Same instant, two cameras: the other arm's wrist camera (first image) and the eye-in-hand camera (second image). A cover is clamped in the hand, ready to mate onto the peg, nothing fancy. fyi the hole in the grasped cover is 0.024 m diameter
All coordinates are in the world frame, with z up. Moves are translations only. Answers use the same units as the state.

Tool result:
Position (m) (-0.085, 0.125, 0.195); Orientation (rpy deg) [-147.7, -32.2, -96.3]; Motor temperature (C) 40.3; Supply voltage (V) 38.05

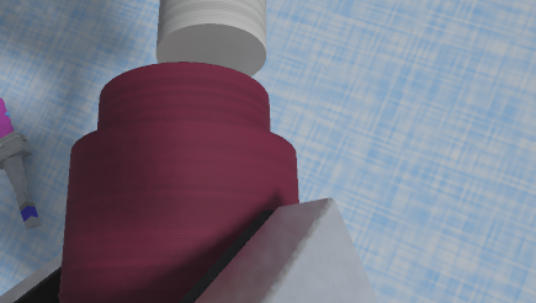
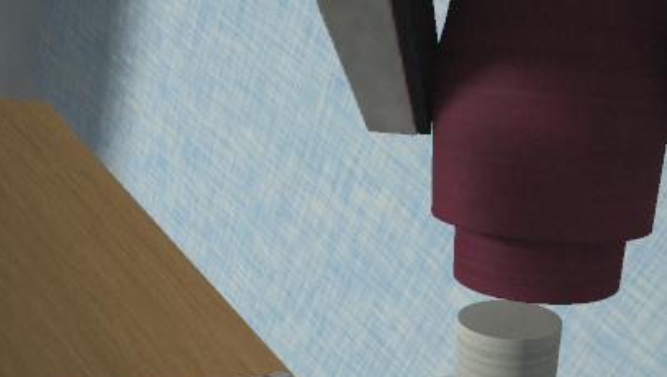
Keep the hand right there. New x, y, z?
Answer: (-0.085, 0.125, 0.195)
